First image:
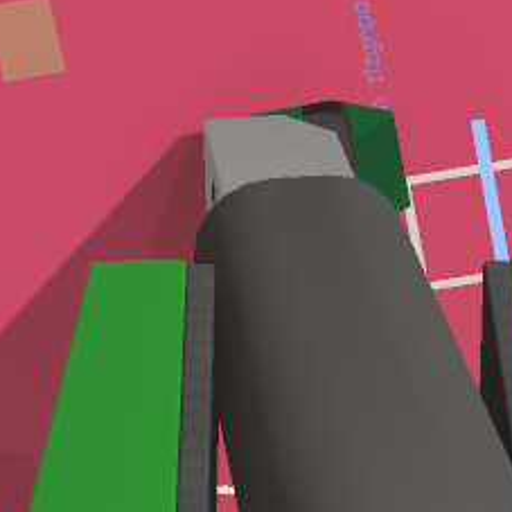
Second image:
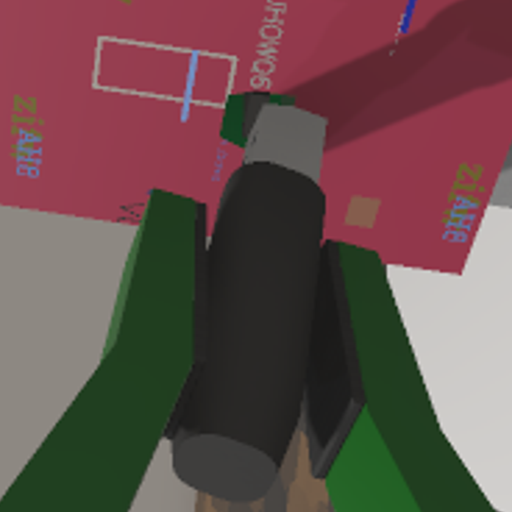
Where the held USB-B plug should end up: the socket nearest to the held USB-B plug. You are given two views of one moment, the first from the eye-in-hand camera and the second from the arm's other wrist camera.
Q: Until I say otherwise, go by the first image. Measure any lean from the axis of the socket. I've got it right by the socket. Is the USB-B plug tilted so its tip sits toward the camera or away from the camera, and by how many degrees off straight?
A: Tip away from the camera, 4°
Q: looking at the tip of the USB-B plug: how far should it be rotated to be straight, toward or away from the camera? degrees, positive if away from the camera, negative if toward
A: -4°
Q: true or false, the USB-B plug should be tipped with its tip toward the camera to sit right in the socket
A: true
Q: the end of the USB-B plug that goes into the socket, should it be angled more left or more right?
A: right
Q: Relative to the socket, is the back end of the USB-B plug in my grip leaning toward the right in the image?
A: Yes
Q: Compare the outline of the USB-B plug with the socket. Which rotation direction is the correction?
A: Counterclockwise
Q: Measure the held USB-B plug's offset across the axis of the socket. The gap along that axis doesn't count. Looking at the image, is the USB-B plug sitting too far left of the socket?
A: Yes
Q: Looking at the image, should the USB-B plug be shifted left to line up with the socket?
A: No
